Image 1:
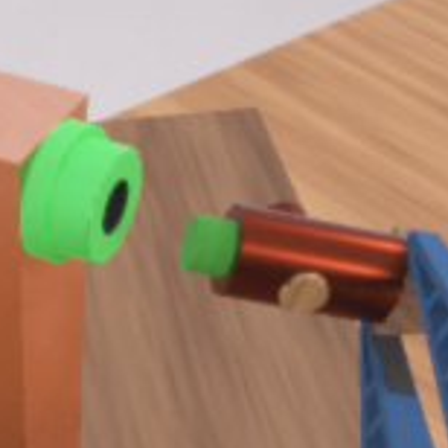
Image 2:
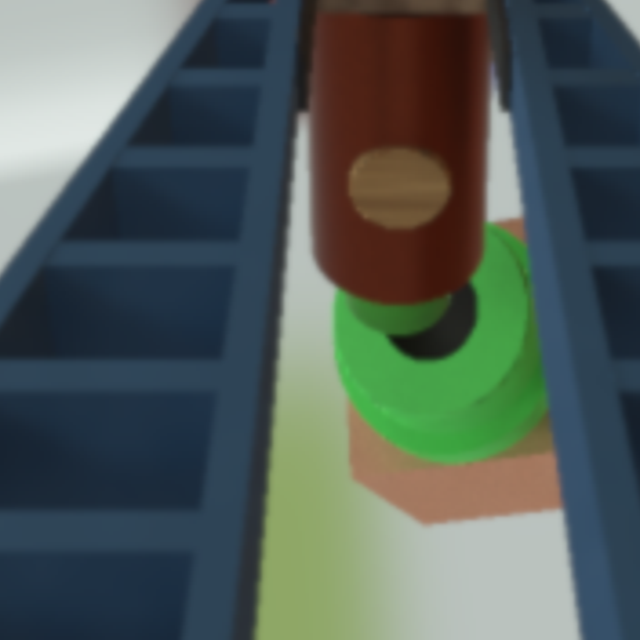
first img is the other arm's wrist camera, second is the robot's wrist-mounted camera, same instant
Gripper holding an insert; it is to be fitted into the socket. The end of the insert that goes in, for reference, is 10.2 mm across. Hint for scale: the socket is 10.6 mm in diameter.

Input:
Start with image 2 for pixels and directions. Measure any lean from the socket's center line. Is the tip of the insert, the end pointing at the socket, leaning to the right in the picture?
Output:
No
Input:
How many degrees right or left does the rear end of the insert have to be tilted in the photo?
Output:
13° left.
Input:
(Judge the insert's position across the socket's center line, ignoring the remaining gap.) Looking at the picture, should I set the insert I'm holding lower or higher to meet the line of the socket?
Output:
higher
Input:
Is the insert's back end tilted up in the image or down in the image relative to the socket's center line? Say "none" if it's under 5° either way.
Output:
up
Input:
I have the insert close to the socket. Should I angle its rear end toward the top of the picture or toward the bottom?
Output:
Bottom
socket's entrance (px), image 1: [115, 207]
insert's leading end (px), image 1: [189, 242]
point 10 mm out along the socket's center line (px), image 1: [165, 222]
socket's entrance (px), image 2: [429, 309]
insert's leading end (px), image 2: [397, 296]
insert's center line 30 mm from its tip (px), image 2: [399, 35]
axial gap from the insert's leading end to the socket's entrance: 16.3 mm
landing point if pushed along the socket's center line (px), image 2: [433, 339]
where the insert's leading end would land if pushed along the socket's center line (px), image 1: [107, 217]
